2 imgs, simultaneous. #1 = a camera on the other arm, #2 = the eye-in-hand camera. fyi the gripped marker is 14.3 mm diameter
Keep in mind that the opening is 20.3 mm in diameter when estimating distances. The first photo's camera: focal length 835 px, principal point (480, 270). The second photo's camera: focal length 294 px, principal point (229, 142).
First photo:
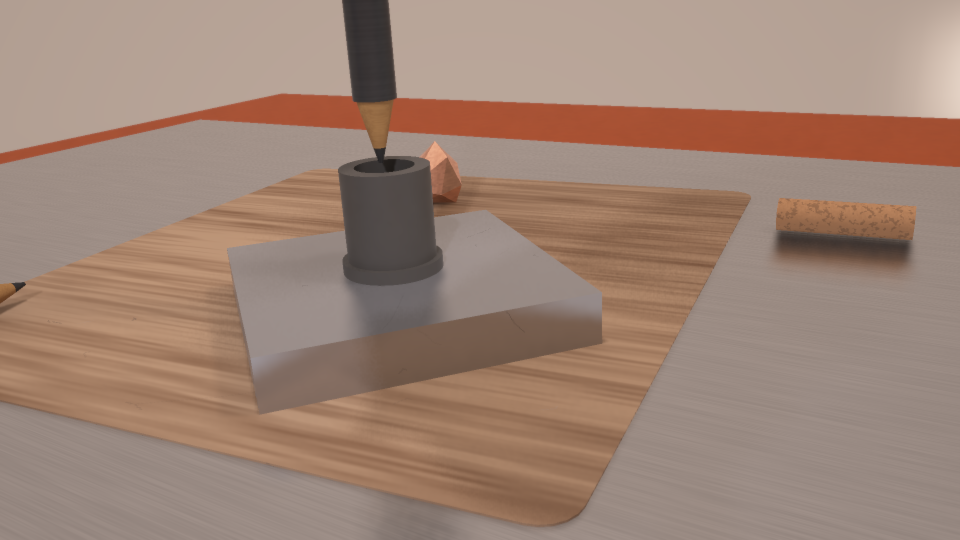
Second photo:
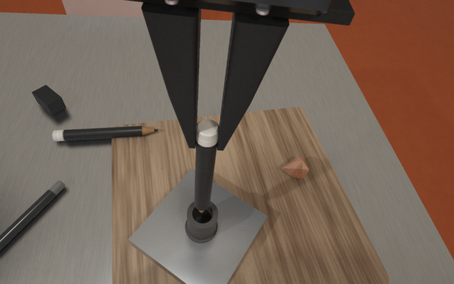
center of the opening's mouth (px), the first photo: (384, 165)
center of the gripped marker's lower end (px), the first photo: (381, 162)
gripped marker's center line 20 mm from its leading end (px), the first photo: (375, 101)
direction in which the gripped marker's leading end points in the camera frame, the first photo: [0.06, 0.94, 0.34]
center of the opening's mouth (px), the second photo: (202, 213)
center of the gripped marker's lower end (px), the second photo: (201, 212)
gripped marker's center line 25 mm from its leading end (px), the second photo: (202, 201)
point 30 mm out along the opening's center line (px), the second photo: (203, 199)
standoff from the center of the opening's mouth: 1.4 mm
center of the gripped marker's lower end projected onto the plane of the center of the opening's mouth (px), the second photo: (201, 213)
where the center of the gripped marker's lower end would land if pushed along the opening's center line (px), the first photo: (381, 166)
